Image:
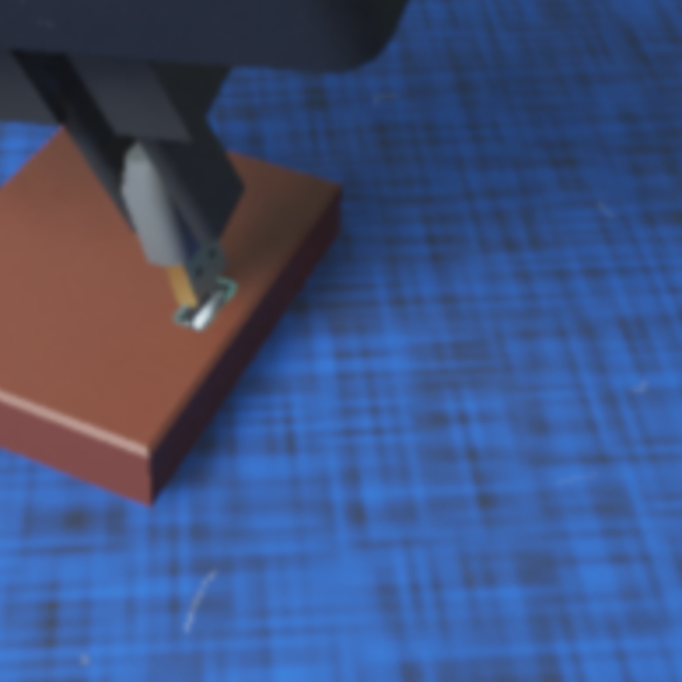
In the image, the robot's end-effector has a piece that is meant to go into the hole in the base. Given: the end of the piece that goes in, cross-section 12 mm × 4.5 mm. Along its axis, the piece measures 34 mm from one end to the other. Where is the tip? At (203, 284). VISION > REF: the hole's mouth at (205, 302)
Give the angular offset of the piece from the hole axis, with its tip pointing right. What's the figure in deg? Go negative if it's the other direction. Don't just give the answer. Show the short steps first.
Tip at (203, 284)
10 mm back along its center line: (189, 243)
If it were straight, that would be at (202, 242)
The difference has a component of 13.2 px left
At about 5.43 px/mm, that's 13.2 / 5.43 = 2.4 mm
Its back end leans asin(2.4 / 10) = 14° that way, so its tip points right
So: 14
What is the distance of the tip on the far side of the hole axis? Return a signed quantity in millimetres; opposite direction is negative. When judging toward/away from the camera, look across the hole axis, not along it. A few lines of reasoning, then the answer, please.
Tip at (203, 284), hole at (205, 302)
Gap along the axis ≈ 3.4 mm
Pushed straight in, it lands at (203, 297)
Its miss has a component of 5.1 px farther from the camera
Scale that way ≈ 3.63 px/mm
Offset = 5.1 / 3.63 = 1.4 mm
So: 1.4
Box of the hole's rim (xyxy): [177, 278, 233, 328]
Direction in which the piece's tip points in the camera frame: [0.25, 0.84, 0.48]
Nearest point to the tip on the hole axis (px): (205, 289)
